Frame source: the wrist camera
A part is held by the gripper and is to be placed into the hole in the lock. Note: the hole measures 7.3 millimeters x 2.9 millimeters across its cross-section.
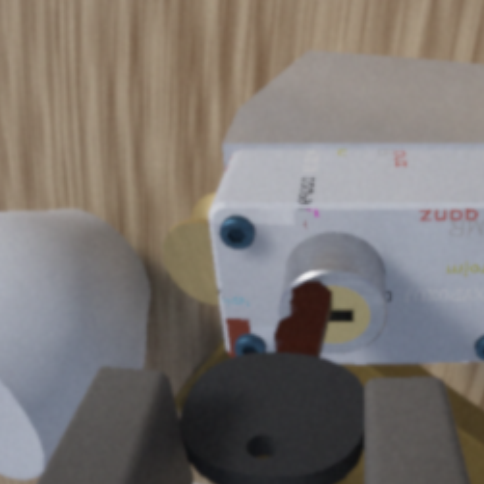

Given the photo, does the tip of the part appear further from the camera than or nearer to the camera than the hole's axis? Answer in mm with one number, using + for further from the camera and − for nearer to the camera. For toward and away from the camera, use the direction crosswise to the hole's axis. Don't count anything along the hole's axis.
-7.4

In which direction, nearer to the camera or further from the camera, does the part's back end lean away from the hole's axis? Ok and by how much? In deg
3.2 degrees nearer

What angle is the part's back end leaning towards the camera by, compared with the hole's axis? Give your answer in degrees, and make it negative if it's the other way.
3.2
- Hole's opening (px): [332, 315]
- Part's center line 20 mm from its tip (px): [291, 362]
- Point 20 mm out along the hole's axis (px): [328, 396]
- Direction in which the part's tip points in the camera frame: [0.09, -0.33, 0.94]
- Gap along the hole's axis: 2.2 mm
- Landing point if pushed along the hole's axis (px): [314, 279]
